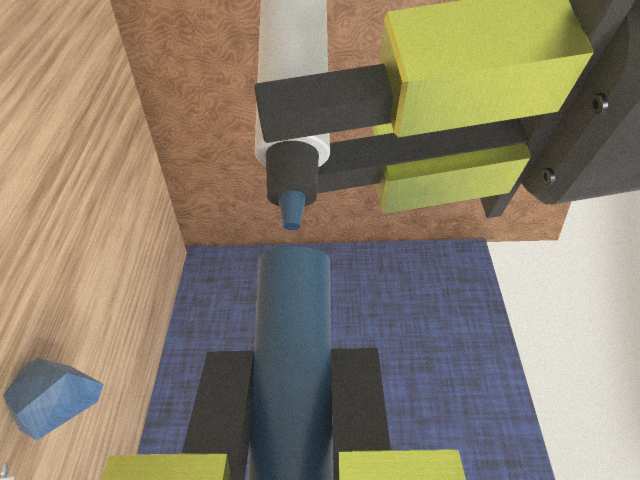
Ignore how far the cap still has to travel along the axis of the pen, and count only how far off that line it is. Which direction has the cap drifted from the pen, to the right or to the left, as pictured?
It has drifted to the right.
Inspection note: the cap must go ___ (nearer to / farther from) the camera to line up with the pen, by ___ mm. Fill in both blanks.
Nearer to, 2.1 mm
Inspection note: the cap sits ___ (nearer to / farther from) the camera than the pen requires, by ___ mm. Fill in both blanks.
Farther from, 2.1 mm
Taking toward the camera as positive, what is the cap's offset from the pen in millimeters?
-2.1 mm
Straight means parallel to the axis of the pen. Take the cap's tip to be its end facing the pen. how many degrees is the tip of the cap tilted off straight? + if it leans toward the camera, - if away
-3°
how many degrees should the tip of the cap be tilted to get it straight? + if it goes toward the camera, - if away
+3°
